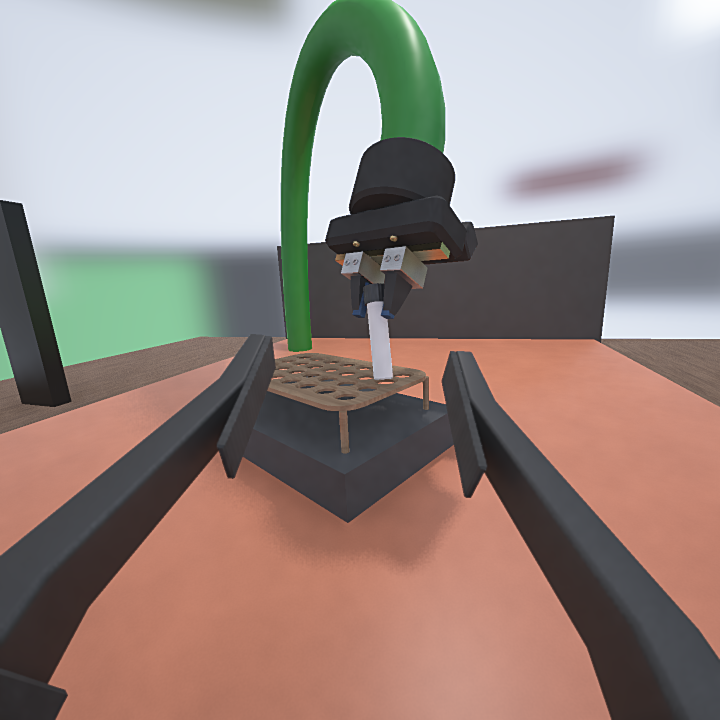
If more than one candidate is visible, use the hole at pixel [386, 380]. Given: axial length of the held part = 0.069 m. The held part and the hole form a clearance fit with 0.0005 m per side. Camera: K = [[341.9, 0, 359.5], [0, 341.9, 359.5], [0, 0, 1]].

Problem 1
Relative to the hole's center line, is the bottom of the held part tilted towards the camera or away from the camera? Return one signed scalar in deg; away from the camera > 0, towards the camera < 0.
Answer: -17

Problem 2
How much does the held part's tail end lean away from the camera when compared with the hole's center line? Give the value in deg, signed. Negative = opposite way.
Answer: 17

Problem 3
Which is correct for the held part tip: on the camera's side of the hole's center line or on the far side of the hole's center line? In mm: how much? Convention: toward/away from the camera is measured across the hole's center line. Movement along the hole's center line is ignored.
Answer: Hard to tell from this view: somewhere between 15.0 mm to the camera's side and 3.0 mm to the camera's side. I'd look again from closer, or from another side.

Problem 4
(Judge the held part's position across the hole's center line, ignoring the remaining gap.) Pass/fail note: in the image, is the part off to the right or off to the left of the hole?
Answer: Off to the left

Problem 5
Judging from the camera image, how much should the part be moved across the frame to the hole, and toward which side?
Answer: 1.7 mm toward the right

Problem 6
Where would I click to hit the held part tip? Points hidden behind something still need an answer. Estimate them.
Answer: (383, 379)

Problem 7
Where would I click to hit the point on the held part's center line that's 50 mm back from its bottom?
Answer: (377, 311)

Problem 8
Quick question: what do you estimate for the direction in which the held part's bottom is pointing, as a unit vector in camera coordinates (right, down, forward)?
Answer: [0.09, 0.99, -0.07]

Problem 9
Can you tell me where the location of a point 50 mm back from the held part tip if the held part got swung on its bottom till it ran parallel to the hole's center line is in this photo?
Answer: (381, 310)

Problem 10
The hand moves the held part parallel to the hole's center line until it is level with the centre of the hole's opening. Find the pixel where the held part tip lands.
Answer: (383, 384)
